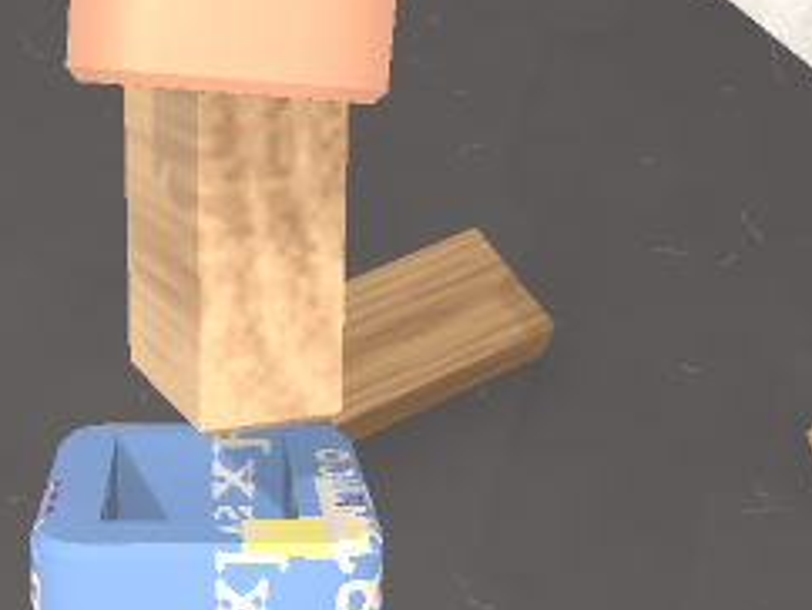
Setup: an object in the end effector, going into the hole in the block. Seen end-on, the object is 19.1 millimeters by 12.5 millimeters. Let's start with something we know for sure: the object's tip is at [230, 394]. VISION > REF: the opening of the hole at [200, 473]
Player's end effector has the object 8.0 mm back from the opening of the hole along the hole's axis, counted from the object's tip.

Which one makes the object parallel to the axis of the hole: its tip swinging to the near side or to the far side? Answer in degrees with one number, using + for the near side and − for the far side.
4
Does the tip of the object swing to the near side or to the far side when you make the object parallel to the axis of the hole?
Near side
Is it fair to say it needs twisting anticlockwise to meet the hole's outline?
No
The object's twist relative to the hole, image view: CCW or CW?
CCW
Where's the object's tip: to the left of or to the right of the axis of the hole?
Right
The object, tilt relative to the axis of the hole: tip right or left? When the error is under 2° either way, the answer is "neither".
neither
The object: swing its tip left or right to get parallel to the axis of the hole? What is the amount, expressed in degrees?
0°
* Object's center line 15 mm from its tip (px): [229, 229]
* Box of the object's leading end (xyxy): [142, 358, 327, 436]
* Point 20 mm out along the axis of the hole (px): [198, 257]
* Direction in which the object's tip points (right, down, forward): [0.01, 0.96, 0.27]
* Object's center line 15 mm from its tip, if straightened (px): [229, 227]
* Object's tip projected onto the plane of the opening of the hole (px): [230, 480]
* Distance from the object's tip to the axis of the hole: 3.3 mm
